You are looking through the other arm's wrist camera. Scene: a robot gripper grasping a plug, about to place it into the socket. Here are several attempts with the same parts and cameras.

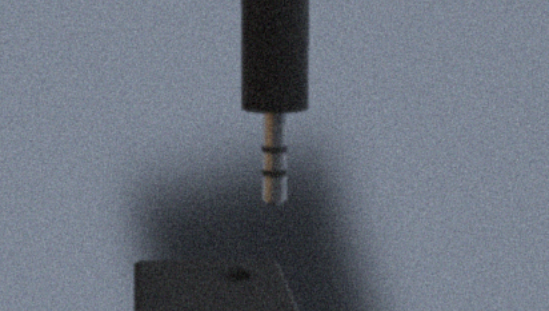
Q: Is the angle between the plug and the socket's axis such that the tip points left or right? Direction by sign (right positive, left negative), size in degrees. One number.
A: 2
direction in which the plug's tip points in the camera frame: [0.04, 0.98, 0.20]

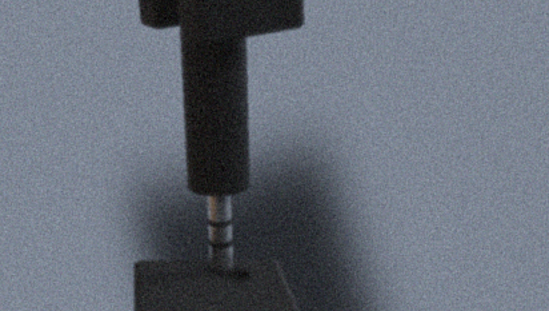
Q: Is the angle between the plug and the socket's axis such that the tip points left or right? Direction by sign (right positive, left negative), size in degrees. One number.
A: 3
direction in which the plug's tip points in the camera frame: [0.07, 0.95, 0.30]

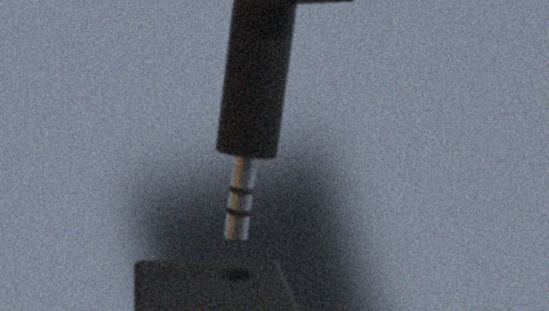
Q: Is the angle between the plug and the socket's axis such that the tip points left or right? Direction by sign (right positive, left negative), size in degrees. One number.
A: -5
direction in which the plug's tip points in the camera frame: [-0.10, 0.98, 0.18]

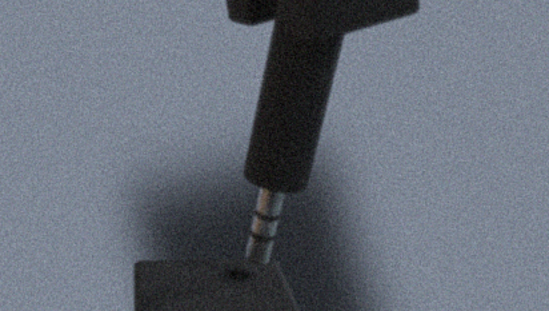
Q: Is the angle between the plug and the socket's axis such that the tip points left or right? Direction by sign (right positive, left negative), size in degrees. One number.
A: -9
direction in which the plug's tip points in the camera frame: [-0.13, 0.91, 0.39]

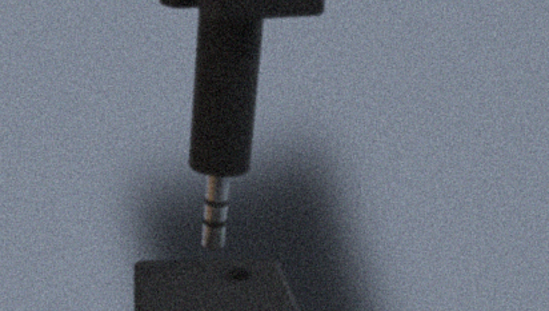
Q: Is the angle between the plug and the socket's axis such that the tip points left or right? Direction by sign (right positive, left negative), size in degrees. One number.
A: -3
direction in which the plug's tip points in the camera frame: [-0.03, 0.94, 0.34]

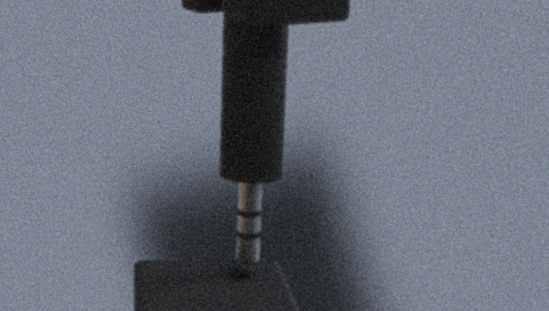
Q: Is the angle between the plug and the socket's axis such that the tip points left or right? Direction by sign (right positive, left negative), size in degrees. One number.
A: 0
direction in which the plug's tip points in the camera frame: [0.01, 0.97, 0.24]

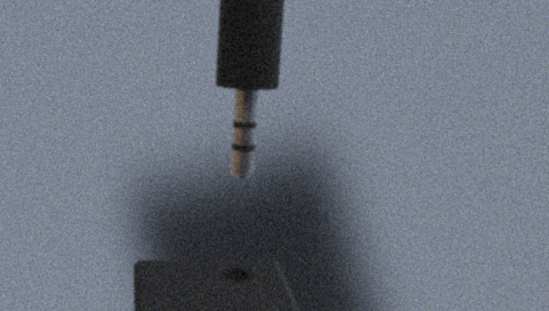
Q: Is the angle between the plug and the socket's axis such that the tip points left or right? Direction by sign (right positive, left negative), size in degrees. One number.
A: -2
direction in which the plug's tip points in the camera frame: [-0.03, 0.98, 0.20]

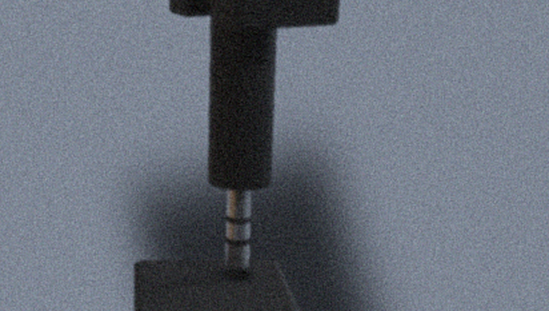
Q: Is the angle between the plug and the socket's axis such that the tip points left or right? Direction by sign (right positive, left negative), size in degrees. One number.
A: 0
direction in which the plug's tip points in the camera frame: [0.01, 0.96, 0.26]
